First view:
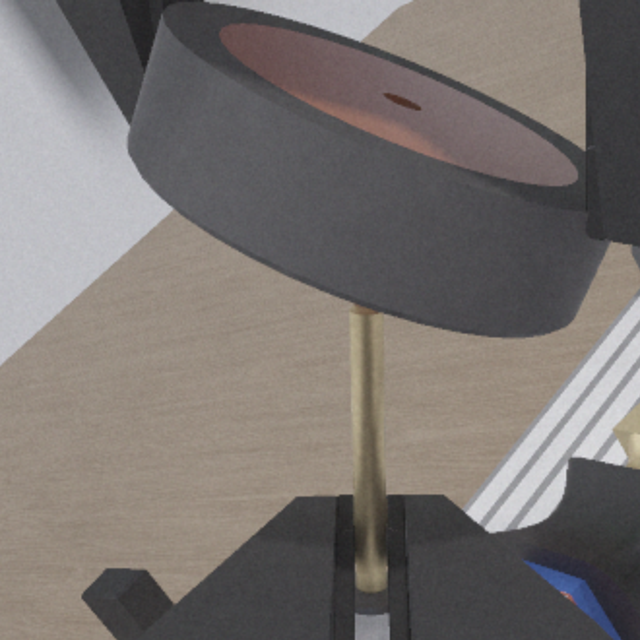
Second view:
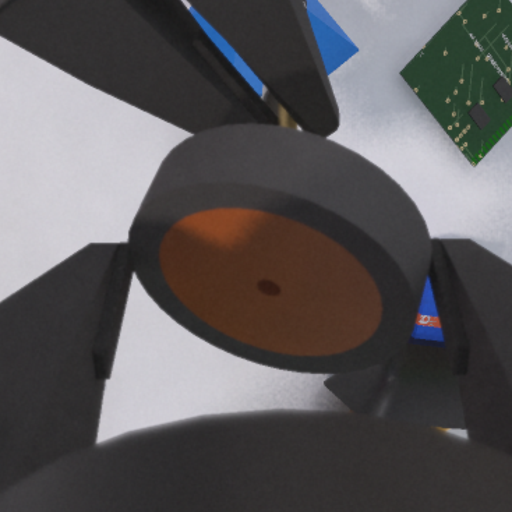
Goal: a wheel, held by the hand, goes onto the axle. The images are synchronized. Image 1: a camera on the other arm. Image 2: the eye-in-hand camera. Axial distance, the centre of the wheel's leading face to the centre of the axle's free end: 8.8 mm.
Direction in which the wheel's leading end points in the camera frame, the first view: [-0.35, 0.81, 0.48]
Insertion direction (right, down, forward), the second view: [-0.01, -0.64, 0.77]
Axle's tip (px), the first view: [366, 304]
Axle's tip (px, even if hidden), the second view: [290, 205]
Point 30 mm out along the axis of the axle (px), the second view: [292, 317]

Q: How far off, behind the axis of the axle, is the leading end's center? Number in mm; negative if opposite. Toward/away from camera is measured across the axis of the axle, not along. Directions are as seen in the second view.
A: -1.5
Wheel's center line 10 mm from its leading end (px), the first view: [390, 133]
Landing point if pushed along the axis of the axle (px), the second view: [290, 198]
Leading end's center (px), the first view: [355, 226]

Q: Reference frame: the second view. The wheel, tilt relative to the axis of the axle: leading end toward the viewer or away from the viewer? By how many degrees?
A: Toward, 13 degrees

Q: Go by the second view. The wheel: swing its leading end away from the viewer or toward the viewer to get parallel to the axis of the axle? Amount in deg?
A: Away, 13 degrees
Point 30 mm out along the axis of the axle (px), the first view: [360, 3]

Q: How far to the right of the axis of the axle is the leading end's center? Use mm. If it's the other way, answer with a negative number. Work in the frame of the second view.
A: 0.1
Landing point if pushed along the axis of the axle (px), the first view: [357, 308]
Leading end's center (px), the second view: [290, 227]

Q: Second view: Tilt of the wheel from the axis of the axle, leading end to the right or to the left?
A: Right

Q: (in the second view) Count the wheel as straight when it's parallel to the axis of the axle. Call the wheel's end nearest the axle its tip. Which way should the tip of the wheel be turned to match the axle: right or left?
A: Left
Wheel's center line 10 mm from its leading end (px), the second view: [274, 272]

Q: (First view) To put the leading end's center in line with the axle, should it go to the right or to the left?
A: Right

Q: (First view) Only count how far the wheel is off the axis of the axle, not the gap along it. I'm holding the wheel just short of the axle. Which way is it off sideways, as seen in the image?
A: Left.

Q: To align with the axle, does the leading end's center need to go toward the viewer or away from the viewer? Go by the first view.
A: Away
